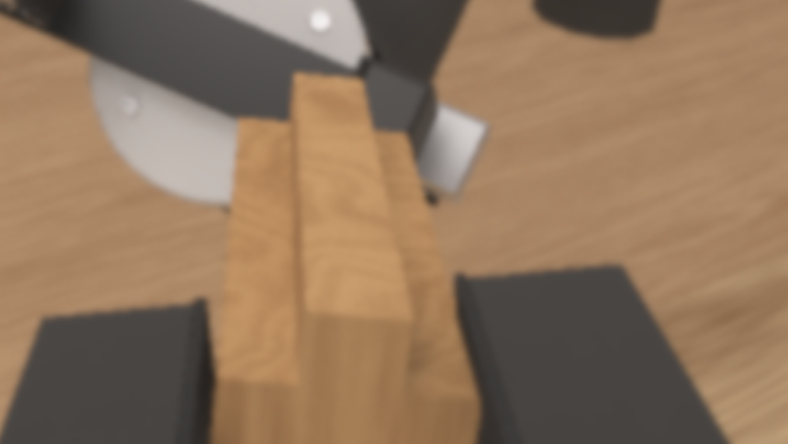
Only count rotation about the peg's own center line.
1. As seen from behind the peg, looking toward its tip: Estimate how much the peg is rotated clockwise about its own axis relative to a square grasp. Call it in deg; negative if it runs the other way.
11
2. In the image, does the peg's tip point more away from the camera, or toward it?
away
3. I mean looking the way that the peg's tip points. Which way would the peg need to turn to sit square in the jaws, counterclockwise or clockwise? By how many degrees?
11 degrees counterclockwise
